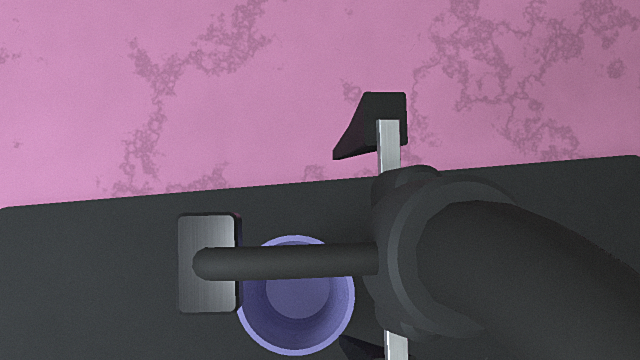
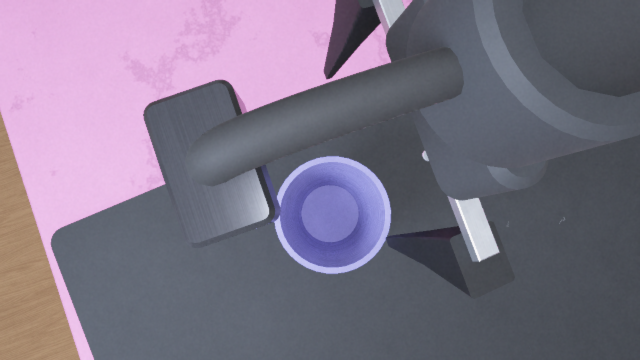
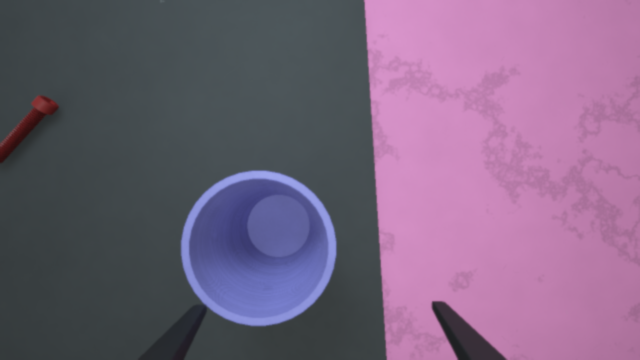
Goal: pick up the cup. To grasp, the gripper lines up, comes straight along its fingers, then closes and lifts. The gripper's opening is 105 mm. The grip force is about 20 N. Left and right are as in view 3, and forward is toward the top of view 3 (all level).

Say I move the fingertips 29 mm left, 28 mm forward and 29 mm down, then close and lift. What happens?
It's held firmly, and lifts cleanly.
